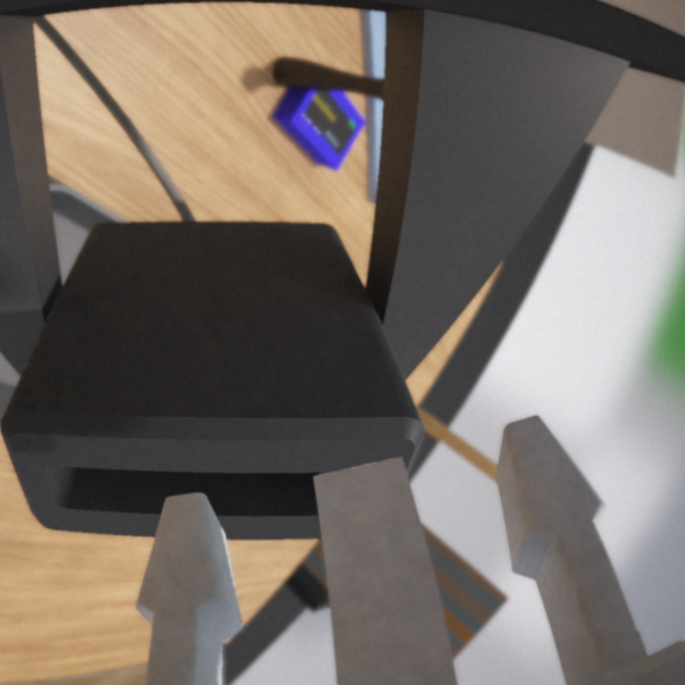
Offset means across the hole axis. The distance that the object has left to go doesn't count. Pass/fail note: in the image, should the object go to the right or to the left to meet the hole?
To the left
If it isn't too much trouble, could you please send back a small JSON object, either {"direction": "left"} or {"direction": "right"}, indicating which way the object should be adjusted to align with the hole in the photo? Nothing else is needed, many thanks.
{"direction": "left"}
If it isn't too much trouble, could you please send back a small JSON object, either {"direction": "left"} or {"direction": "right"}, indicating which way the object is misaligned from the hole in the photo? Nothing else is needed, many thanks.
{"direction": "right"}
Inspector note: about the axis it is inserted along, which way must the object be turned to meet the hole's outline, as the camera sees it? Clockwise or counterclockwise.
clockwise
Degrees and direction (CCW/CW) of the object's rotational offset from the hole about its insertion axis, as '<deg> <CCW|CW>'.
17 CCW
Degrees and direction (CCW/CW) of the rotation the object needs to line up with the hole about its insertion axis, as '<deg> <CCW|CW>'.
17 CW
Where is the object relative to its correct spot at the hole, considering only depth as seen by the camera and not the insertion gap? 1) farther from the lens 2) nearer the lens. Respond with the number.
2
